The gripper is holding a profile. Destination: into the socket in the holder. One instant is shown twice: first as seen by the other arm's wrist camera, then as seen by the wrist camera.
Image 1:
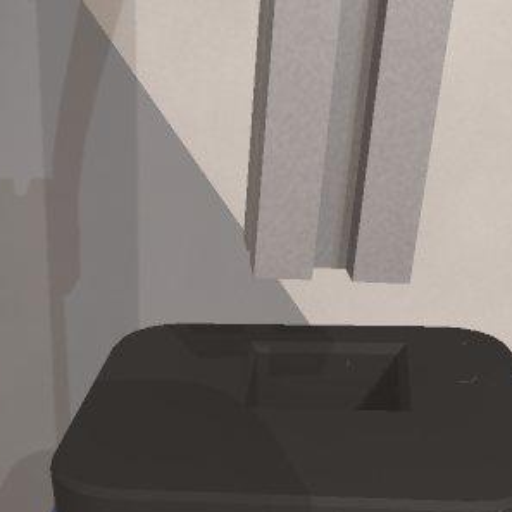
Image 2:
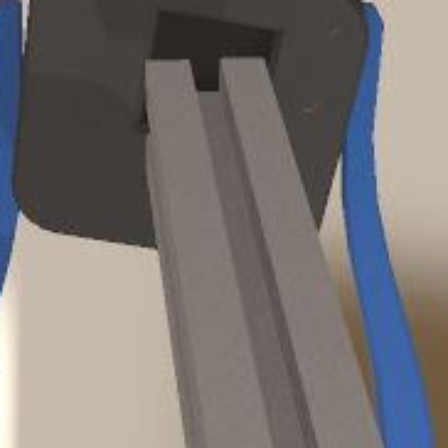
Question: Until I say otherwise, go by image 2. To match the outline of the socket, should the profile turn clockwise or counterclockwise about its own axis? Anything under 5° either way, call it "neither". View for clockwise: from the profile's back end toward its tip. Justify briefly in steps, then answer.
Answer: Across its tip, its midline runs from (146, 118) to (260, 115)
Matched to the socket, that would run from (146, 109) to (259, 124)
So it's rolled about 10° counterclockwise
So: Clockwise
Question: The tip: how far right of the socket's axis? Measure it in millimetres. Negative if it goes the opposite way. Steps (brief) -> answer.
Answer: Tip at (203, 116), socket at (206, 81)
Gap along the axis ≈ 12.3 mm
Pushed straight in, it lands at (203, 75)
Its miss has a component of 3.3 px left
Scale that way ≈ 7.33 px/mm
Offset = 3.3 / 7.33 = 0.5 mm
So: -0.5
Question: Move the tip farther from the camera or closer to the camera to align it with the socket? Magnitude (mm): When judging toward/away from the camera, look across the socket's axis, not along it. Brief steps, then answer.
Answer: Image 2: tip at (203, 116), socket at (206, 81)
Image 1: tip at (321, 258), socket at (324, 373)
Let g be the gap along the axis, d the offset away from image 2's camera, and s the offset to the right in image 2
s ≈ -0.4 mm
In image 2 it looks 4.3 mm out along the axis: 0.41 g + 0.91 d = 4.3
In image 1 it looks 11.5 mm out along the axis: 0.92 g - 0.39 d + 0.07 s = 11.5
Solving: g = 12.2 mm, d = -0.8 mm
So: 0.8 mm farther
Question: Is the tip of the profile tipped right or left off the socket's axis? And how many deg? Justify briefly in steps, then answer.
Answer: Tip at (203, 116)
50 mm back along its center line: (248, 322)
If it were straight, that would be at (205, 332)
The difference has a component of 42.7 px right
At about 9.51 px/mm, that's 42.7 / 9.51 = 4.5 mm
Its back end leans asin(4.5 / 50) = 5° that way, so its tip points left
So: 5° left
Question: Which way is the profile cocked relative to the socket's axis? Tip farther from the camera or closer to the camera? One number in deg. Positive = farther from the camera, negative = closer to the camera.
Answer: 1
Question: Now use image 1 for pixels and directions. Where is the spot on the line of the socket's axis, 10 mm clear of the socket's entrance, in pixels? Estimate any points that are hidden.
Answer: (326, 282)
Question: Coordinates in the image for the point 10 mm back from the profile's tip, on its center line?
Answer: (332, 156)
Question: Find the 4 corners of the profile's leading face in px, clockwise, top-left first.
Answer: (243, 236), (381, 242), (409, 284), (253, 277)
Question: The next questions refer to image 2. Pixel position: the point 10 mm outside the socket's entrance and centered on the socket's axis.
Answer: (207, 114)
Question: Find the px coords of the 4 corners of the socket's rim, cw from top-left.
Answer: (158, 12), (276, 33), (251, 145), (139, 126)
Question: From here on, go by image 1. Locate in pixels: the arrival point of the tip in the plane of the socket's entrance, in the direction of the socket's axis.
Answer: (319, 370)
